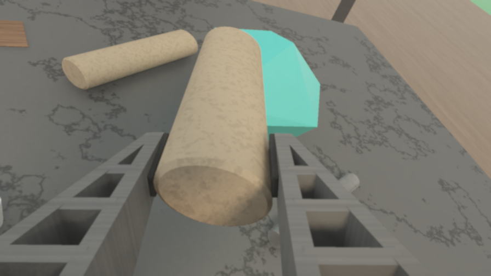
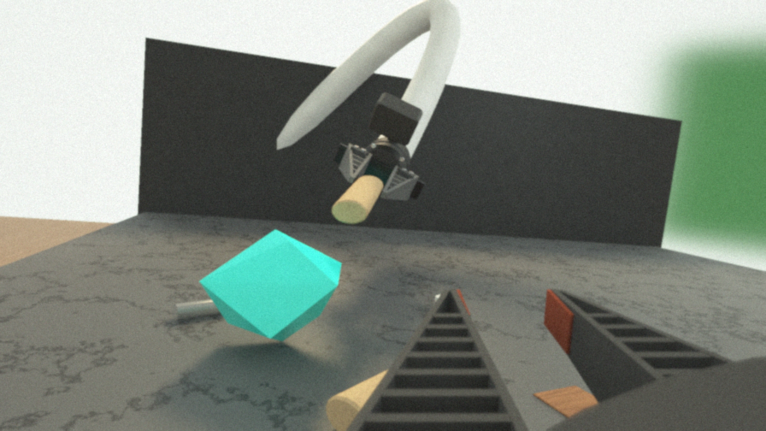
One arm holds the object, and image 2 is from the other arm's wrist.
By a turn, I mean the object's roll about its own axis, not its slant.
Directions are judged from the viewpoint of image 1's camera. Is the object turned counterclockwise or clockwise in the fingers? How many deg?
20 degrees clockwise

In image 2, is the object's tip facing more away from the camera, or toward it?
toward

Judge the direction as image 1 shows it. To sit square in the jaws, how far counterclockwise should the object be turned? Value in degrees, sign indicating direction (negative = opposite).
20

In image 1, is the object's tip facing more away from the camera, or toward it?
away

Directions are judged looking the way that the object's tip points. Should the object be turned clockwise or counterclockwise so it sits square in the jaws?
counterclockwise

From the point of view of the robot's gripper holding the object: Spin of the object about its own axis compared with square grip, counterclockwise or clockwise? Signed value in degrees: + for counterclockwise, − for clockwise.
-20
